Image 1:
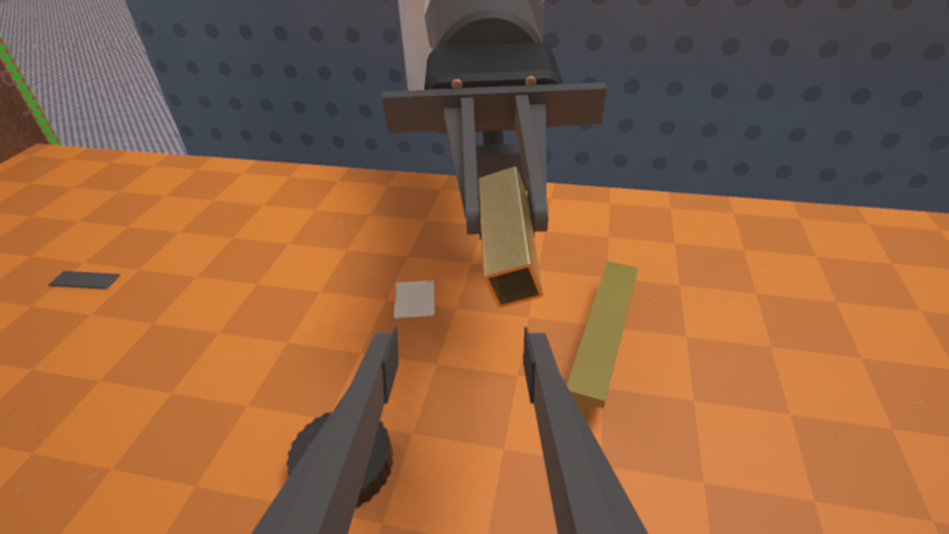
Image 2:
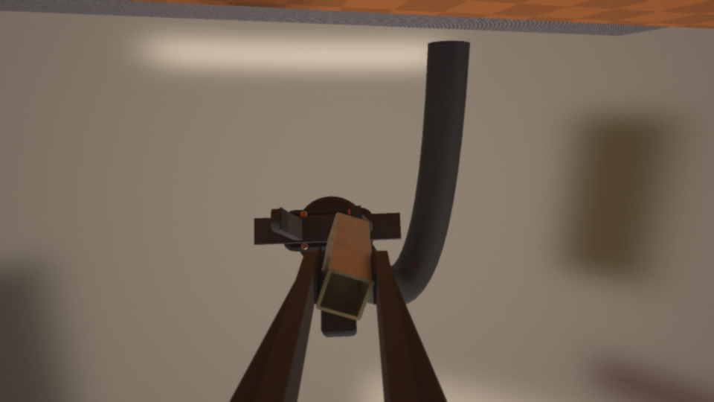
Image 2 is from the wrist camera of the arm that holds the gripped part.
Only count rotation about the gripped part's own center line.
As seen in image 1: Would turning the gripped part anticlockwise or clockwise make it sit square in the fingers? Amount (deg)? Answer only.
18° clockwise
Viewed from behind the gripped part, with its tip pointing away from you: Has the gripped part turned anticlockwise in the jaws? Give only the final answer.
no
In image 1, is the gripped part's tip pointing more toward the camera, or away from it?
toward
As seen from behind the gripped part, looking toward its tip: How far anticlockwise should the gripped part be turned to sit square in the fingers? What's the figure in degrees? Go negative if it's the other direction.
18
